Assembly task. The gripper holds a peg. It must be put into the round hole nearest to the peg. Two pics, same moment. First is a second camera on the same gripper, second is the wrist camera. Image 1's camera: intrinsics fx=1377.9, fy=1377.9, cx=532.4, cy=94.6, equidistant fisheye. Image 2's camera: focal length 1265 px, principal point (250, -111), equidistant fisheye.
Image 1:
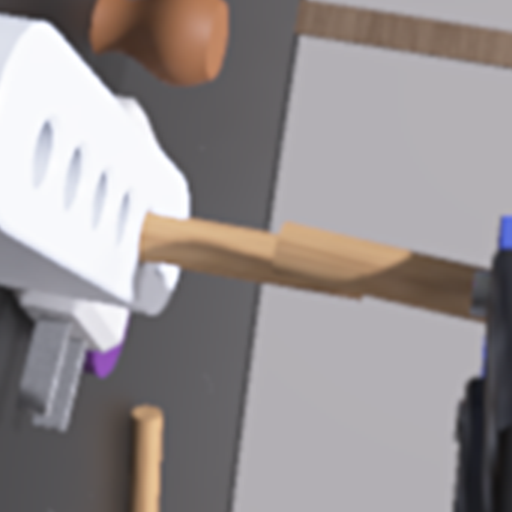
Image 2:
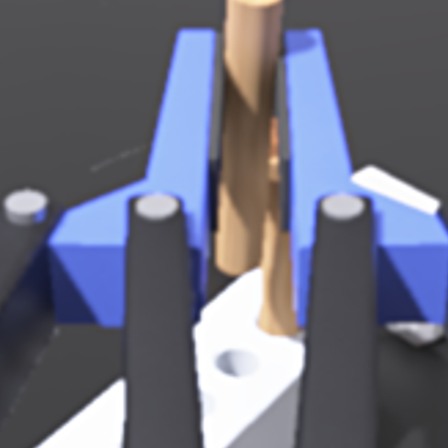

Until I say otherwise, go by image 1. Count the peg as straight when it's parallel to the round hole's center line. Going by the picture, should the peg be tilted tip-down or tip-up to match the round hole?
tip-down
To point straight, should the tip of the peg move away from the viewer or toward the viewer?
toward
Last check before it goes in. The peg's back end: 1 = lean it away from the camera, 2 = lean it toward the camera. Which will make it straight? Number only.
1
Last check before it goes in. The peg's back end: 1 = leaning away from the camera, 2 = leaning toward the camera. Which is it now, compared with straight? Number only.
2
